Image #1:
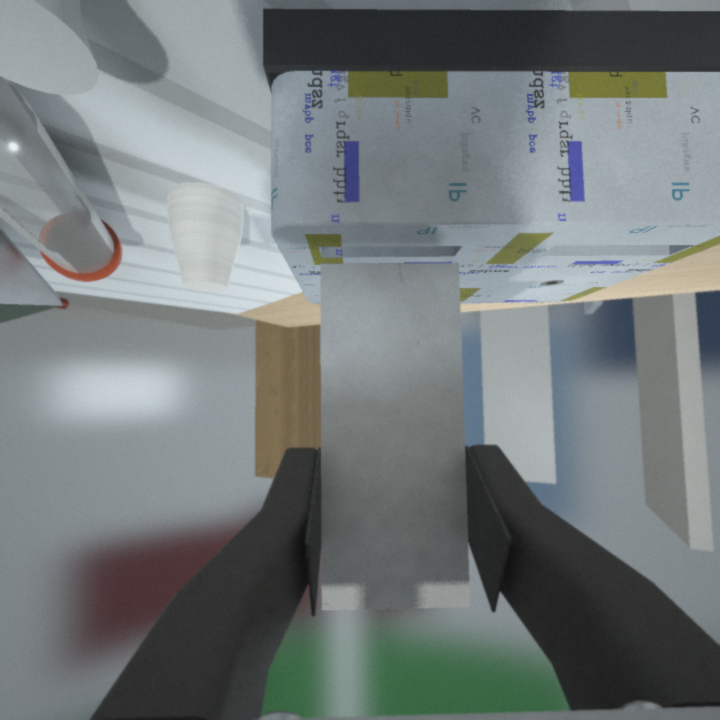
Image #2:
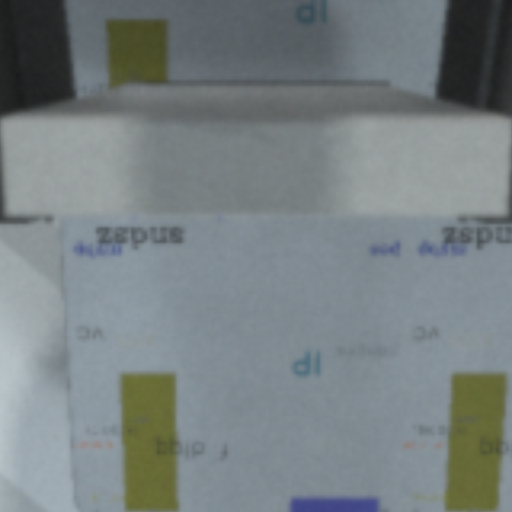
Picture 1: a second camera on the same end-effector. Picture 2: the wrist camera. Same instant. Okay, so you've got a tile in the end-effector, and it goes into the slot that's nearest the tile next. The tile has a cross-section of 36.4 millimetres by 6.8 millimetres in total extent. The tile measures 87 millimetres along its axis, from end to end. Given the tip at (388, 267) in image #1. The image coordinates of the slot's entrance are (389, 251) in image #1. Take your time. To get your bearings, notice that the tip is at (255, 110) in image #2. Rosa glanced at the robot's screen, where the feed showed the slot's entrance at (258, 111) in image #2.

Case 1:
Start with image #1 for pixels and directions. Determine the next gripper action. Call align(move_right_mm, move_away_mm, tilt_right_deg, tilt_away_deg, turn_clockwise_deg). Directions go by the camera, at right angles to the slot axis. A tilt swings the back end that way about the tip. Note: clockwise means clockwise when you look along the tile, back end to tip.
align(0.3, 0.4, 0, 0, 0)
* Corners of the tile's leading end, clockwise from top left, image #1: (320, 263), (458, 262), (452, 270), (322, 271)
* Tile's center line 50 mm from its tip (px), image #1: (392, 454)
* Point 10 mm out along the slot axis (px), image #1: (390, 288)
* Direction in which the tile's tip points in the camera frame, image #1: [-0.01, -1.00, 0.07]
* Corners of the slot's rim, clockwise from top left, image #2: (126, 81), (390, 81), (388, 140), (128, 140)
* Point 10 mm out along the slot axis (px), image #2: (258, 115)
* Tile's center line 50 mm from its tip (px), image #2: (255, 134)
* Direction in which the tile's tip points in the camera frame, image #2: [0.00, -0.32, 0.95]
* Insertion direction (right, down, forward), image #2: [0.00, -0.33, 0.95]
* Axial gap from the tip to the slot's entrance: 4.3 mm
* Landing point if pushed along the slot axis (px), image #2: (255, 108)
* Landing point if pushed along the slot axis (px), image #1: (388, 251)
